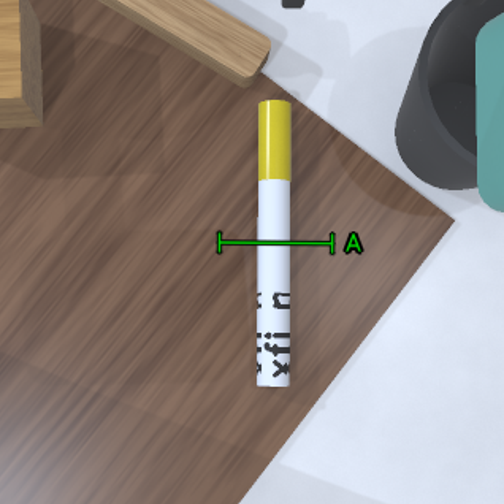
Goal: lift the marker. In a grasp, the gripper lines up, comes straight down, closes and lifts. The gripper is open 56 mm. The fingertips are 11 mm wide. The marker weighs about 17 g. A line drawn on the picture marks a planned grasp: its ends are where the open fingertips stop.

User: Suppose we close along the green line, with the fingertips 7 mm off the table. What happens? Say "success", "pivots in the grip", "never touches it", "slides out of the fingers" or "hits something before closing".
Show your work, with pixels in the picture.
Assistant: Open fingertips: (219, 242) and (332, 243)
Way in: clear.
The fingers overlap it by 9 mm from their tips.
Width at the pads: 15 mm
Once gripped, the pads press on it head-on.
Weight: about 17 g
Center of mass: (273, 241), 1 mm horizontally from the middle of where it's gripped
The pads can hold that.
Answer: success
